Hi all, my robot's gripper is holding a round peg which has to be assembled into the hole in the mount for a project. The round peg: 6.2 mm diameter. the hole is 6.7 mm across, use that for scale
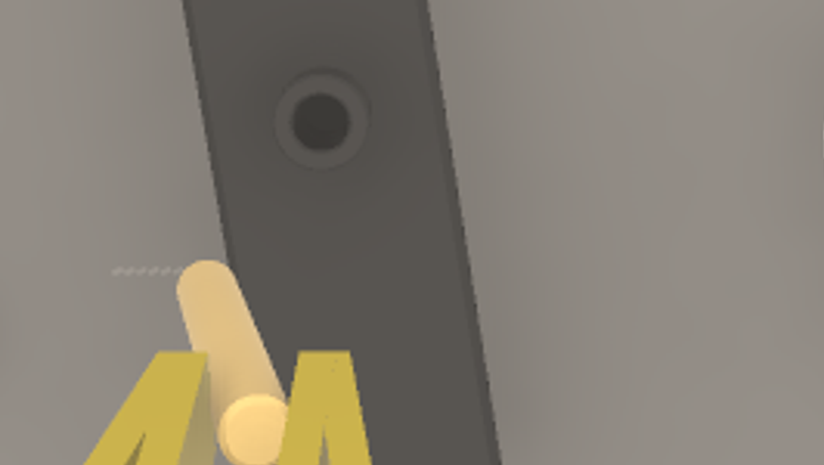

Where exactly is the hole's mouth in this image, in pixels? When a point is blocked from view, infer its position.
(320, 123)
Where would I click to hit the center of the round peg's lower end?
(206, 287)
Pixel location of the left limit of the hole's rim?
(292, 123)
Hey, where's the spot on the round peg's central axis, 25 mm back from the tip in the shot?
(227, 348)
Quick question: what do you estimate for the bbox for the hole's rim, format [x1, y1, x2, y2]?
[292, 95, 349, 151]
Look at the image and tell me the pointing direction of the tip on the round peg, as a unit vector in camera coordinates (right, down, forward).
[-0.24, -0.13, 0.96]
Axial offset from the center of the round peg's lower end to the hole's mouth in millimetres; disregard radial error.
Unclear when looking along the axis: roughly 8 to 32 mm. A look from the side would help.
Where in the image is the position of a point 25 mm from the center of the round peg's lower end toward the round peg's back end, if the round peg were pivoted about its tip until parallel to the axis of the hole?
(176, 347)
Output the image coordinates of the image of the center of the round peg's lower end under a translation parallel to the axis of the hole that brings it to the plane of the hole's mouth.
(232, 238)
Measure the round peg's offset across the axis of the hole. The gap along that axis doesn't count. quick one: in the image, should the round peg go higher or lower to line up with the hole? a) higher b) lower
a
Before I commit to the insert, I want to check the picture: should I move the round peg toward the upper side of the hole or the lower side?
Move it toward the upper side in the picture.
